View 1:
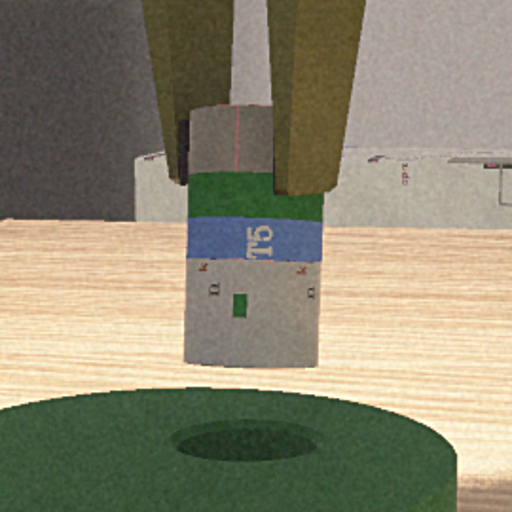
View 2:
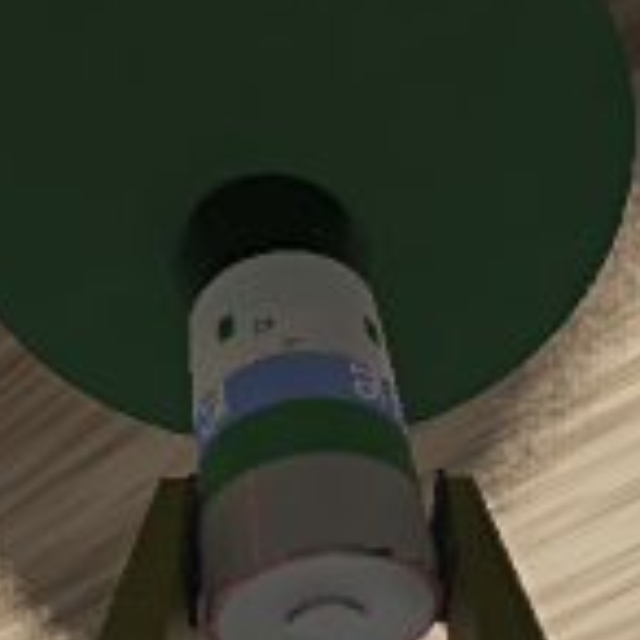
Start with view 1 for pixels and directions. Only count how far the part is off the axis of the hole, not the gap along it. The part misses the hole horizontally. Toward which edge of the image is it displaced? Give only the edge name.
right
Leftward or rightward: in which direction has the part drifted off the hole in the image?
Rightward
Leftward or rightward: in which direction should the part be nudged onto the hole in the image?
Leftward
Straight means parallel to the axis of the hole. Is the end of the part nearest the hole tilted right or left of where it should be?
left
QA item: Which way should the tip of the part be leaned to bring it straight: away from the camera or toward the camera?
The tip should be leaned 9° away from the camera.
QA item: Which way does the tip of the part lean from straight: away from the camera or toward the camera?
The tip leans 9° toward the camera.
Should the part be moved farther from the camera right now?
No
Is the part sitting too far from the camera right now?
Yes
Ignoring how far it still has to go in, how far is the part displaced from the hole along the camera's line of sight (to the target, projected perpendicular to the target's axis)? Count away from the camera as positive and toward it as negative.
+4.5 mm
